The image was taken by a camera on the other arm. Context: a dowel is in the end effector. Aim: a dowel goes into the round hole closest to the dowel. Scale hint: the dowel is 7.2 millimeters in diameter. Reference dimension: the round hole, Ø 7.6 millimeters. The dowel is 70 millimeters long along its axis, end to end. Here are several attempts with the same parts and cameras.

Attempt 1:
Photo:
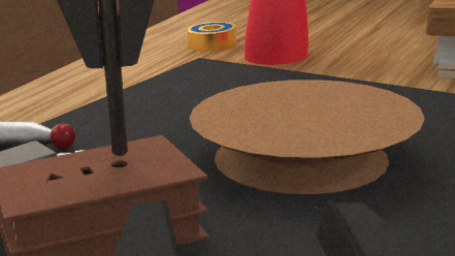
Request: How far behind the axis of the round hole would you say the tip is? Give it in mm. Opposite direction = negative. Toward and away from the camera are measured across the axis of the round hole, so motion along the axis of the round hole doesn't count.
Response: 5
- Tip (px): x=120, y=153

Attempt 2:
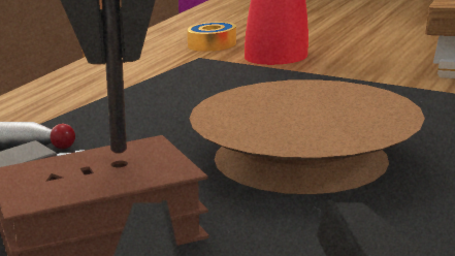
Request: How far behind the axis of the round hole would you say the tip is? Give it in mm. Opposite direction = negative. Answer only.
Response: 4
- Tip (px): x=118, y=151
